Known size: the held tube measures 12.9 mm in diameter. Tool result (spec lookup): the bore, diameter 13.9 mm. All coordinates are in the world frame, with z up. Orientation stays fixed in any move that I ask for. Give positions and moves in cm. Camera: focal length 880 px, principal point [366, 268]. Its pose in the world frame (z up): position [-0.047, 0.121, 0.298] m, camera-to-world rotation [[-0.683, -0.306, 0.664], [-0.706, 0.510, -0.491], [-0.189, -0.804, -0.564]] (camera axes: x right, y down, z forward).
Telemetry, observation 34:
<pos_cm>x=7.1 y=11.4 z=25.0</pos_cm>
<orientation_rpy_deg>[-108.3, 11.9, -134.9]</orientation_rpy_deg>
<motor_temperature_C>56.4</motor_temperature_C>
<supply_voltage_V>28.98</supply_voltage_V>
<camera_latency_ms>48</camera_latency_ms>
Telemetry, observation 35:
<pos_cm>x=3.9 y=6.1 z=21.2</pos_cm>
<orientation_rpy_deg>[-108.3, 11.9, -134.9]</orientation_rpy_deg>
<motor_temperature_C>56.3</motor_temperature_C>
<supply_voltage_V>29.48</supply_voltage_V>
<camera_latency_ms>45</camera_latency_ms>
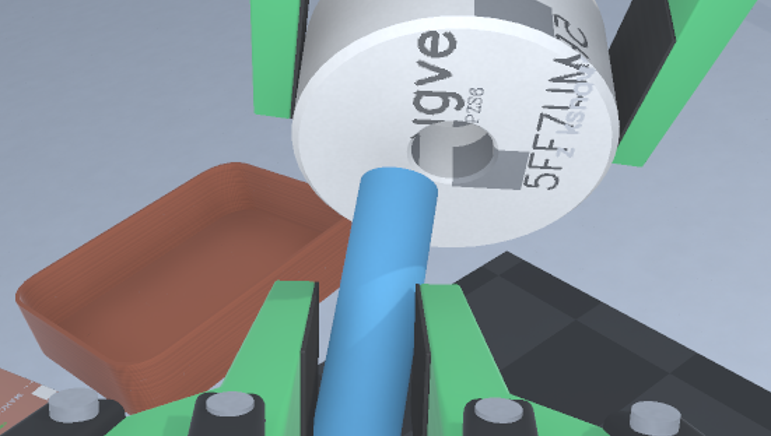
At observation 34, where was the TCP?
x=7.1 y=11.4 z=25.0
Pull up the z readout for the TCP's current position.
21.2
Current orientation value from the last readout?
[-108.3, 11.9, -134.9]
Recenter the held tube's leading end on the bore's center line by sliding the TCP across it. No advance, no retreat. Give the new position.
x=3.2 y=5.5 z=21.1
